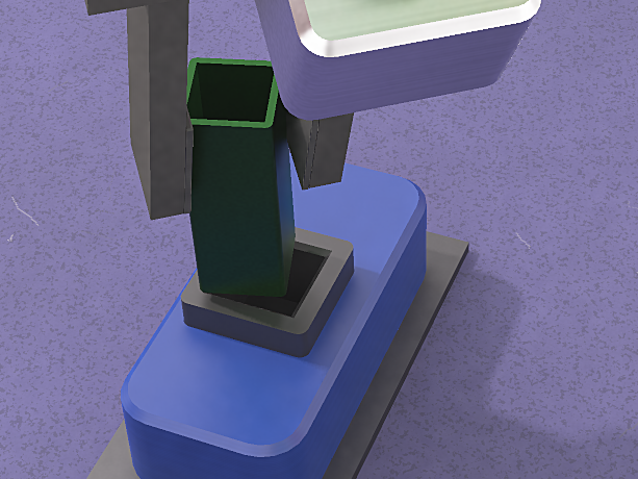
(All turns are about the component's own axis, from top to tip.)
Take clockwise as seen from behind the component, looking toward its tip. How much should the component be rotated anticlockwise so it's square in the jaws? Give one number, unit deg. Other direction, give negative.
22.4
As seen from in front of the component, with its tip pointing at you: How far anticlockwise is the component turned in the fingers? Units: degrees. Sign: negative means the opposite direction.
22.4
